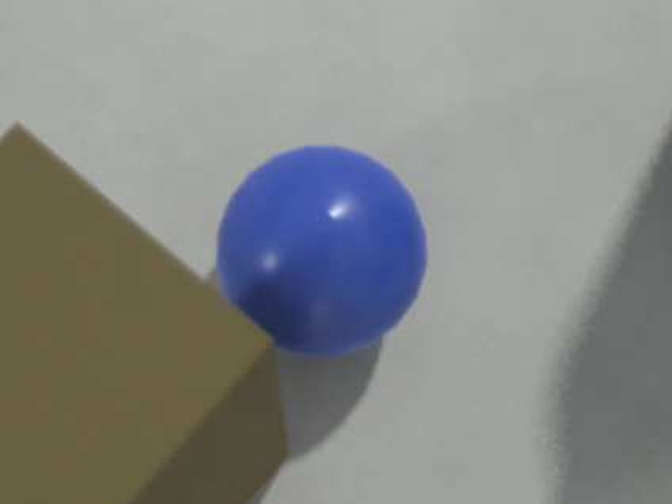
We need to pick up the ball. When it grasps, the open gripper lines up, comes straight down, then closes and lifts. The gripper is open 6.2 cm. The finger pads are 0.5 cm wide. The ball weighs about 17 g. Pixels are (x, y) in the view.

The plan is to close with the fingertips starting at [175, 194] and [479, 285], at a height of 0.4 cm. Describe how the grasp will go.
It's held firmly, and lifts cleanly.
